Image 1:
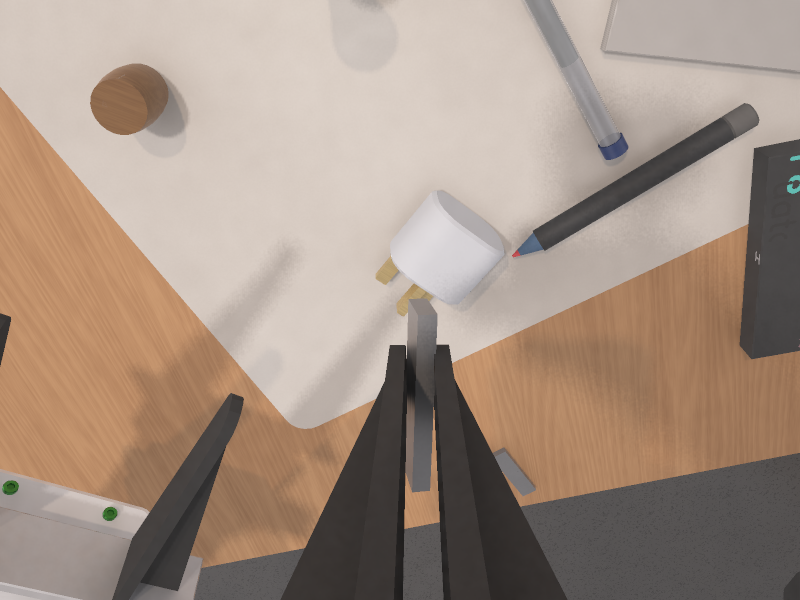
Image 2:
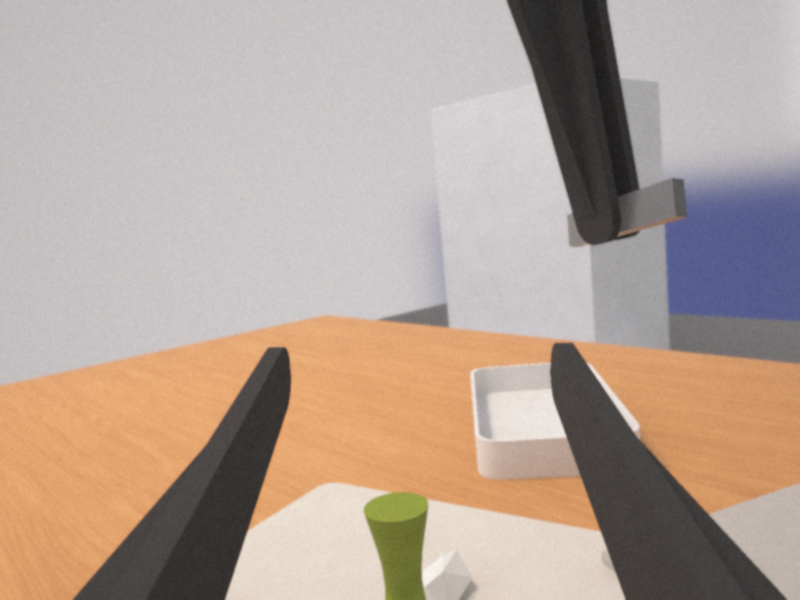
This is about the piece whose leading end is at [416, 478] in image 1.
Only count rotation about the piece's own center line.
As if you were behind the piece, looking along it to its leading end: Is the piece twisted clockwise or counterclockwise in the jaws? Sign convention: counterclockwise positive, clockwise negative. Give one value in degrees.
+12

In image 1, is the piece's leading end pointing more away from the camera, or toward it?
away
